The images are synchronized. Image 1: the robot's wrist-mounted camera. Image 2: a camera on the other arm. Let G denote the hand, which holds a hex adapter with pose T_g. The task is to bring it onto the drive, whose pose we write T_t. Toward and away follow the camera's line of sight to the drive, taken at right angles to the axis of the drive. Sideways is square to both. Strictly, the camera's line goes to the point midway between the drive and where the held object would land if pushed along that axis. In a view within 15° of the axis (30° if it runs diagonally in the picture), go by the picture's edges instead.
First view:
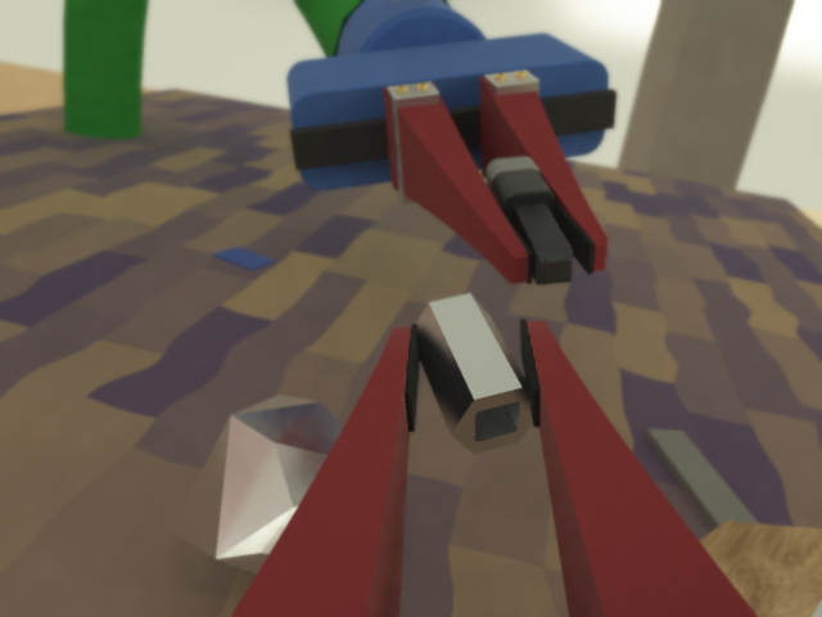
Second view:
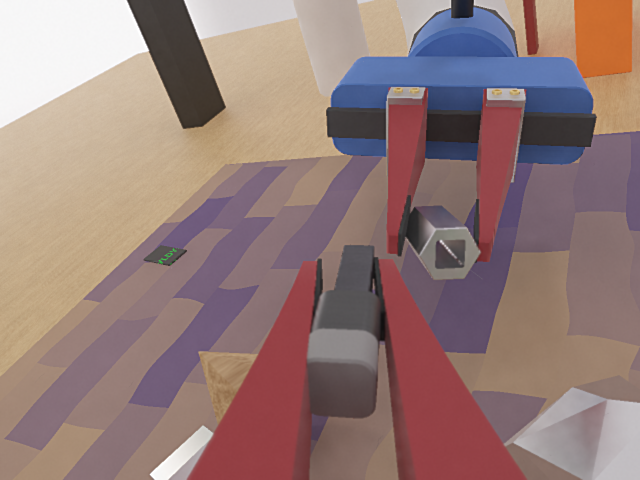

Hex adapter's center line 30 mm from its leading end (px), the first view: (494, 415)
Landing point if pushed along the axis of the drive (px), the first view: (444, 299)
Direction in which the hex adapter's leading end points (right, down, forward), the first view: [-0.27, -0.62, 0.73]
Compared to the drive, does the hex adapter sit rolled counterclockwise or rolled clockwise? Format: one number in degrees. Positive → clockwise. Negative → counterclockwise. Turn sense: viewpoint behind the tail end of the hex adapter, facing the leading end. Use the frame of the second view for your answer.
0
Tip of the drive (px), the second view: (359, 255)
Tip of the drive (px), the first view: (556, 271)
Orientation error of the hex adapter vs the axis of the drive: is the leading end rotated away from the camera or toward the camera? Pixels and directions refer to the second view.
Toward
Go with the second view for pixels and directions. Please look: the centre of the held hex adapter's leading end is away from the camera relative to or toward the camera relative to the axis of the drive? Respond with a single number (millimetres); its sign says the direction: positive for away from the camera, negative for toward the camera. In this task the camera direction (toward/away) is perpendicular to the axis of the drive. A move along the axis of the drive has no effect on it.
5.6
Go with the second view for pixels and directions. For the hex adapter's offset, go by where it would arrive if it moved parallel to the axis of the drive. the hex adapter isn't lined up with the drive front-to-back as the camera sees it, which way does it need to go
forward, toward the camera
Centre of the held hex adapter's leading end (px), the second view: (450, 254)
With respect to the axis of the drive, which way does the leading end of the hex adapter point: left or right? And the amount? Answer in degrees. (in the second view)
Right, 11°
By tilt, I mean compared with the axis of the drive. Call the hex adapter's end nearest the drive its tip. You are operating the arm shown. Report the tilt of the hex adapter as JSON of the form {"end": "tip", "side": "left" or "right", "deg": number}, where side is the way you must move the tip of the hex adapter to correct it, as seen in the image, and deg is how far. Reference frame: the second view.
{"end": "tip", "side": "left", "deg": 11}
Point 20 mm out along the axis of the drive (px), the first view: (576, 312)
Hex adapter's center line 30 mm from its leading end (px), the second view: (428, 229)
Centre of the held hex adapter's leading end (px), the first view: (449, 324)
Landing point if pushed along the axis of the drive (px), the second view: (452, 272)
